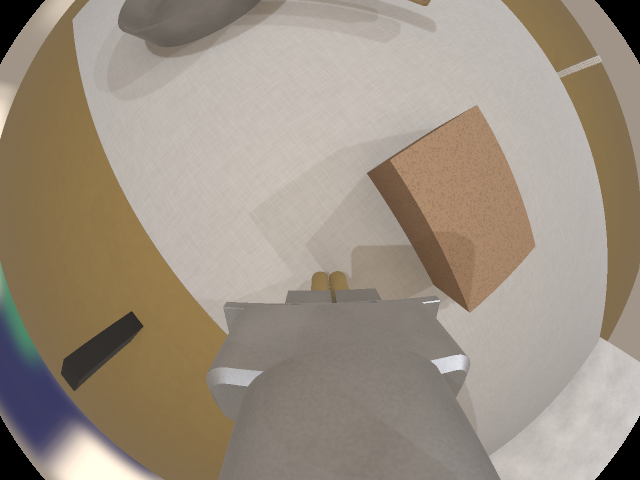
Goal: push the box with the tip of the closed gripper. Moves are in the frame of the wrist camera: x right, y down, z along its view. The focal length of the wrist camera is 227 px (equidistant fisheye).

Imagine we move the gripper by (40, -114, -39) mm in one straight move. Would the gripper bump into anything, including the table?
Yes.

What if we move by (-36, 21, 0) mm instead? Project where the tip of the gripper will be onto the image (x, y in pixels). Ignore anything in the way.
(277, 306)
